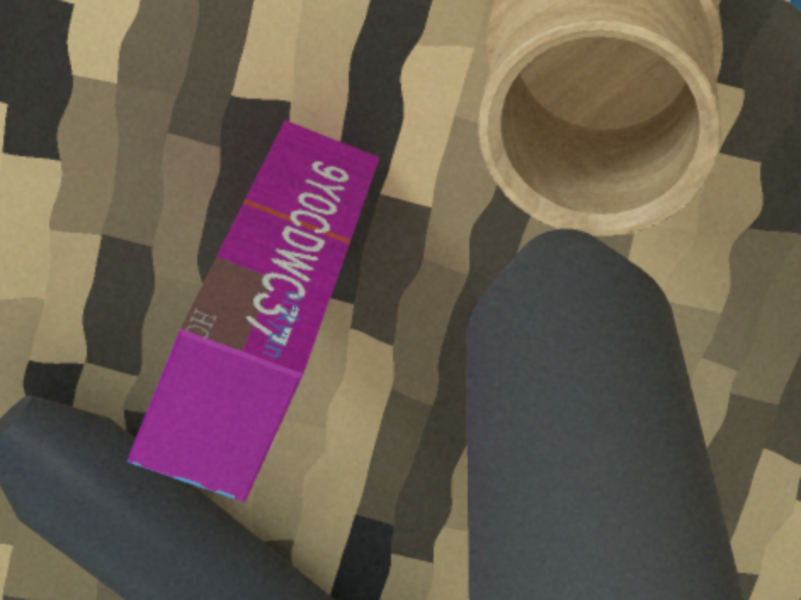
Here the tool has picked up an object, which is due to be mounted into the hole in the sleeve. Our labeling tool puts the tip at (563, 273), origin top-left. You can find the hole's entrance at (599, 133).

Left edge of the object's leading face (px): (511, 272)
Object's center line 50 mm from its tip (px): (593, 507)
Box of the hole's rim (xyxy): [499, 41, 700, 219]
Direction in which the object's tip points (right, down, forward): [-0.12, -0.42, 0.90]
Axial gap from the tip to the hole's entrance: 31.6 mm
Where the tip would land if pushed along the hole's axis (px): (572, 168)
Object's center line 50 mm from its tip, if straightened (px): (541, 514)

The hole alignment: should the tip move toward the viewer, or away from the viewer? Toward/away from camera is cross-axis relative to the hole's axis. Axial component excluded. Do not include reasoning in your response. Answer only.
Toward

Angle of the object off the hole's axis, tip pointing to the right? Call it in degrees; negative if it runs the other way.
-7

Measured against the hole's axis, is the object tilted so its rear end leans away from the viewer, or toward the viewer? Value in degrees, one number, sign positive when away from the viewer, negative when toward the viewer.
-1

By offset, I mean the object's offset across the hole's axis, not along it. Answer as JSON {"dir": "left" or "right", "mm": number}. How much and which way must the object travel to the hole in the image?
{"dir": "right", "mm": 4.1}

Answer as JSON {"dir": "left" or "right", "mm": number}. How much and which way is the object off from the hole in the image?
{"dir": "left", "mm": 4.1}
